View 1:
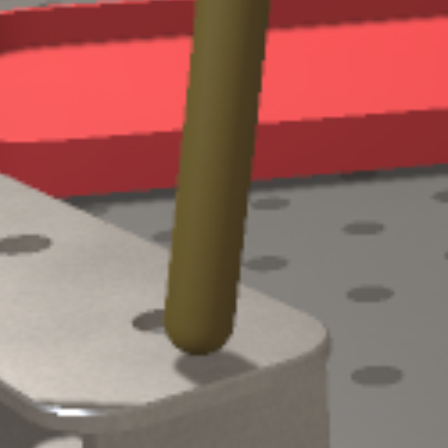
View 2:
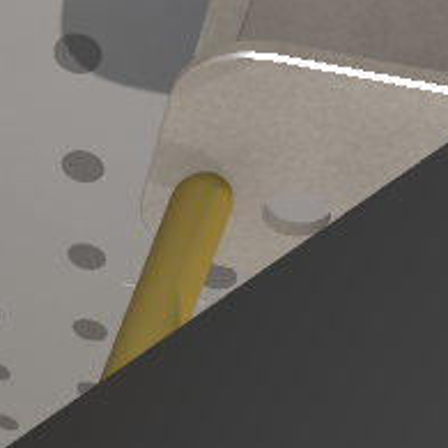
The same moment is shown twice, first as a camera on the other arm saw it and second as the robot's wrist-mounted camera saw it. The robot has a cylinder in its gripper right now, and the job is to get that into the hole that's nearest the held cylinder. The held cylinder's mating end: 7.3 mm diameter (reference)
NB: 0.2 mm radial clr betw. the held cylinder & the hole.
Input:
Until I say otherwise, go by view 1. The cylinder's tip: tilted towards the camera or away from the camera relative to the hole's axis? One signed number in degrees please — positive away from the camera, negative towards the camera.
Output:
-5

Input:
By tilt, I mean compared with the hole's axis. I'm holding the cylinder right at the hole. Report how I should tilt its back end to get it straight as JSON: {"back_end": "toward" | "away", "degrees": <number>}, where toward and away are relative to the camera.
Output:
{"back_end": "toward", "degrees": 5}

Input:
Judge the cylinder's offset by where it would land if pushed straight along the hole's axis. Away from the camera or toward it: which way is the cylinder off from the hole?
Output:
toward

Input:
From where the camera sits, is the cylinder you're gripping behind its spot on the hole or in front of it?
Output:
In front

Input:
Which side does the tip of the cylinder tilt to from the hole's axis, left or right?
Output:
Left

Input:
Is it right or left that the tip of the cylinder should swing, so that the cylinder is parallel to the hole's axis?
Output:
Right
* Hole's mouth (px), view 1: (167, 320)
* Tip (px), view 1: (195, 353)
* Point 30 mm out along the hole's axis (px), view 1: (146, 51)
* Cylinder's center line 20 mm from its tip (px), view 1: (215, 165)
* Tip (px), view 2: (210, 177)
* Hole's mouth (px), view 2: (295, 214)
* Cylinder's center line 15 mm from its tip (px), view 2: (169, 285)
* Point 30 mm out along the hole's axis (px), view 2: (228, 415)
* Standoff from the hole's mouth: 0.3 mm
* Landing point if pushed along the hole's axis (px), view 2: (211, 176)
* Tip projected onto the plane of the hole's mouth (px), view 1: (195, 356)

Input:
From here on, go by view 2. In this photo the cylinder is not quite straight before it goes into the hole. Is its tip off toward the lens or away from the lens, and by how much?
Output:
Toward the lens, 11°

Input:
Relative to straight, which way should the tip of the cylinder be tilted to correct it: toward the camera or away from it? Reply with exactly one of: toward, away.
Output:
away
